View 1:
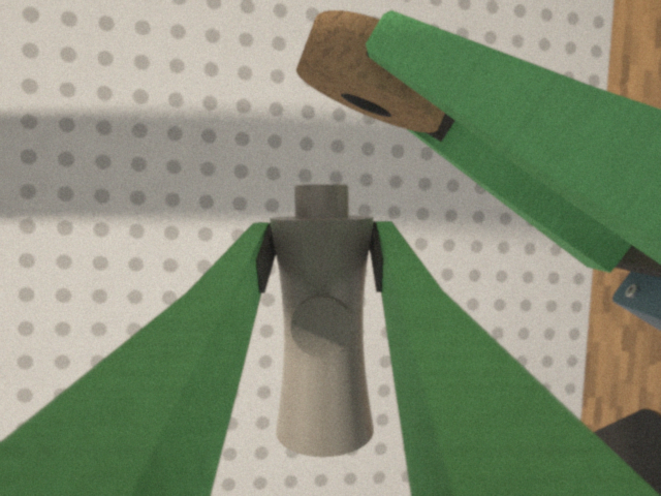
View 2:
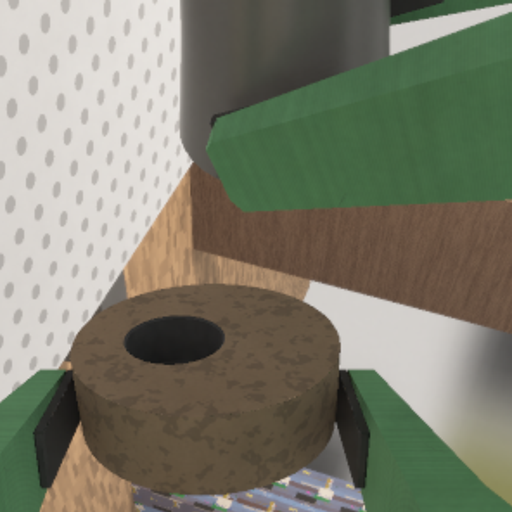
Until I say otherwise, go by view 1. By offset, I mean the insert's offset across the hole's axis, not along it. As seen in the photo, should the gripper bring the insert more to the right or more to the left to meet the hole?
It should bring it more to the right.
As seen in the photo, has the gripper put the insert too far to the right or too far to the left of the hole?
It has put it too far to the left.
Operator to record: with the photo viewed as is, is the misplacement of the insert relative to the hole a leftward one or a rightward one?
Leftward
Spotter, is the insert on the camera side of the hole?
Yes
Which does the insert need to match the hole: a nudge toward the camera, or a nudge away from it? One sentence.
It needs a nudge away from the camera.
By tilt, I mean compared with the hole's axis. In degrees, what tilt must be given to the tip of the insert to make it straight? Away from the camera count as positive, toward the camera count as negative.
-2°
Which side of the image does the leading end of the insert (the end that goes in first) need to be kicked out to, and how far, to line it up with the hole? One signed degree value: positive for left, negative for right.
-23°
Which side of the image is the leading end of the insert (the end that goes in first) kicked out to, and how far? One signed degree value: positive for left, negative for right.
23°
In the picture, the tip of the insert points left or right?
left
